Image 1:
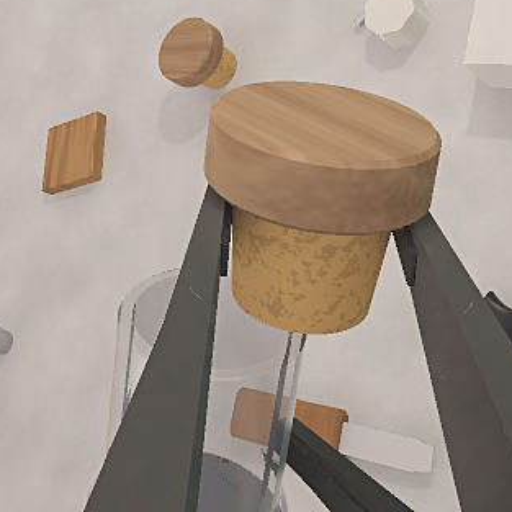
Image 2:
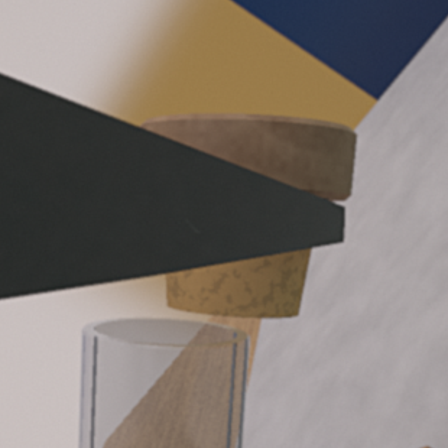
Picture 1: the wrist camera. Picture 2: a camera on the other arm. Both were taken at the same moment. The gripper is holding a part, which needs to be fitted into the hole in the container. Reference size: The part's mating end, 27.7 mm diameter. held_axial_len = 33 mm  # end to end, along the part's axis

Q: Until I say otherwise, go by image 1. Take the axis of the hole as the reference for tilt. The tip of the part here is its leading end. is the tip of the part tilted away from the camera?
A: no
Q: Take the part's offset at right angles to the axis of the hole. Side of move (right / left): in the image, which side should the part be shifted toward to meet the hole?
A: Left
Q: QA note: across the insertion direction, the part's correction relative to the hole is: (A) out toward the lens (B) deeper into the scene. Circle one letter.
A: A
